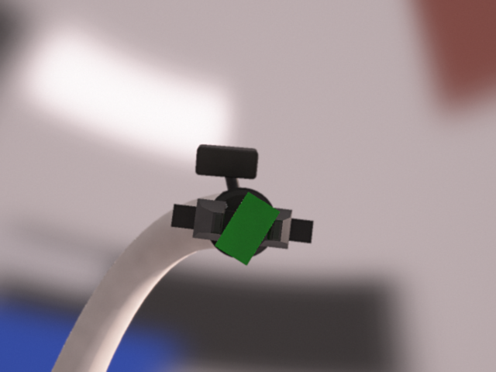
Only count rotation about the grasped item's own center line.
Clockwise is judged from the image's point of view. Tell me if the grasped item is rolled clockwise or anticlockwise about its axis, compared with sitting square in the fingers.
clockwise
